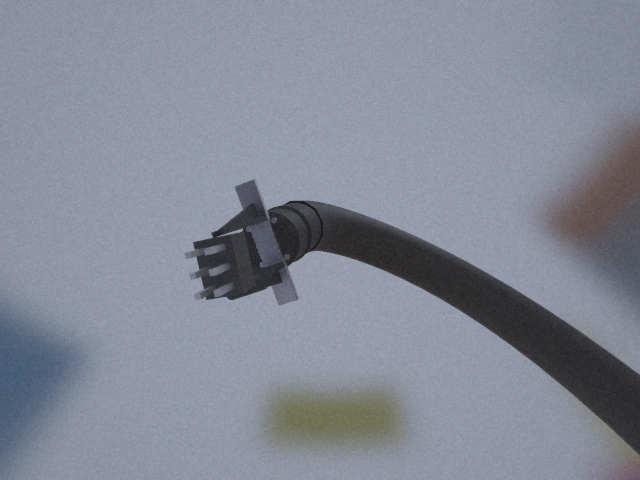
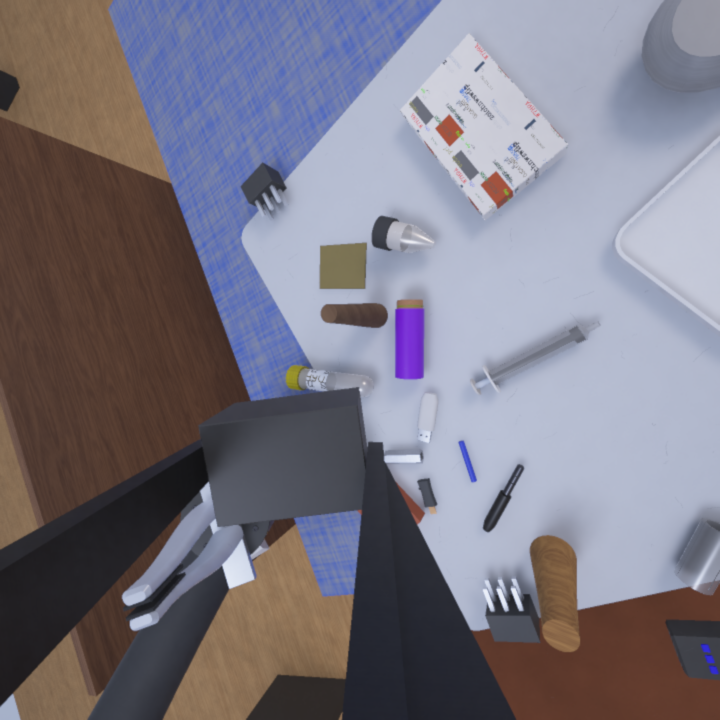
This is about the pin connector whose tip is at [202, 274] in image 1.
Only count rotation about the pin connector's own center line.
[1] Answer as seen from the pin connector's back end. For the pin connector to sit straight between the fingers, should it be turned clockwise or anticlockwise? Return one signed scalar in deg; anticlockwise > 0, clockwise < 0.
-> -7
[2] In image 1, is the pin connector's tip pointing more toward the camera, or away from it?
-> toward
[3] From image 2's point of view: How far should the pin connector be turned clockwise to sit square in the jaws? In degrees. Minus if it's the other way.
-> 7
